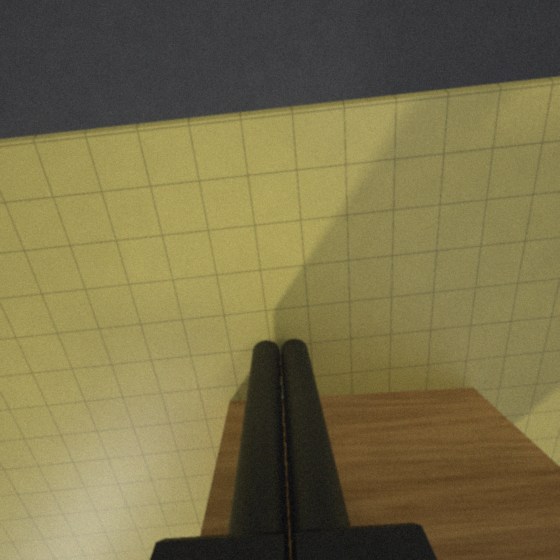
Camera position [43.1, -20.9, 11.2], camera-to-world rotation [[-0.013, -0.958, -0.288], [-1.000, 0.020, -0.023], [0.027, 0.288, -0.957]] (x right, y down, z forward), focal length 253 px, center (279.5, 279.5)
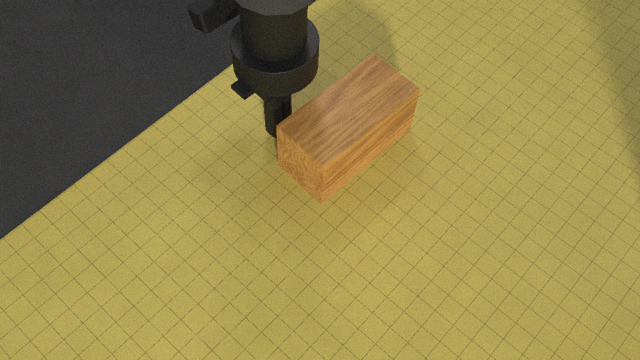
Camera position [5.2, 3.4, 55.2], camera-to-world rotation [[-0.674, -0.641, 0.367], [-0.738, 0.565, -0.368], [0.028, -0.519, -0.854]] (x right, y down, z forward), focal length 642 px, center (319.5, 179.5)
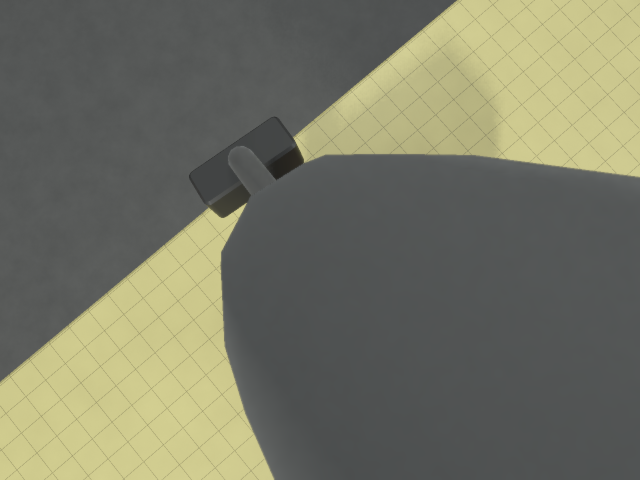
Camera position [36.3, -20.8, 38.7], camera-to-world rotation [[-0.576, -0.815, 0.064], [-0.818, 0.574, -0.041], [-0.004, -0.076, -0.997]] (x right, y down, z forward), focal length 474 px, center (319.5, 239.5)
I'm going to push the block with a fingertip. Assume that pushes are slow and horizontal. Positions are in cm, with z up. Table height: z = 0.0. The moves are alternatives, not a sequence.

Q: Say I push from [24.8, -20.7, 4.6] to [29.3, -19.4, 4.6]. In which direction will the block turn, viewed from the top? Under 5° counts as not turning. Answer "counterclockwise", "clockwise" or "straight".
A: clockwise

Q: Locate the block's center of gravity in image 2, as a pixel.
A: [347, 127]

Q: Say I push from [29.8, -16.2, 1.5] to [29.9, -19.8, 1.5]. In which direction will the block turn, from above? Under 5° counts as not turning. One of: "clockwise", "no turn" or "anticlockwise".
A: no turn

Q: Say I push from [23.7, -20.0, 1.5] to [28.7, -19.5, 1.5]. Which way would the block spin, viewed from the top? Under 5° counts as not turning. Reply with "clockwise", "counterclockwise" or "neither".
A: clockwise

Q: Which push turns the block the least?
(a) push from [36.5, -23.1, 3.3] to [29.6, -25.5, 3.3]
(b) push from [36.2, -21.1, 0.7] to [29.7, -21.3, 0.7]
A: (a)

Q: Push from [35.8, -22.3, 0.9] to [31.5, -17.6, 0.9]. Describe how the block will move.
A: It slides, and turns counterclockwise by about 15° (seen from above).

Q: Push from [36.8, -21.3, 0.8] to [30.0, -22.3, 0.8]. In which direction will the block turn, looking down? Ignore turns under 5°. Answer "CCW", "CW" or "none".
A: CCW

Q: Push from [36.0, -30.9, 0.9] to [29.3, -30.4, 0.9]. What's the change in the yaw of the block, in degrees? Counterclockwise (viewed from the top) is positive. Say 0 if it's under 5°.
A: -31
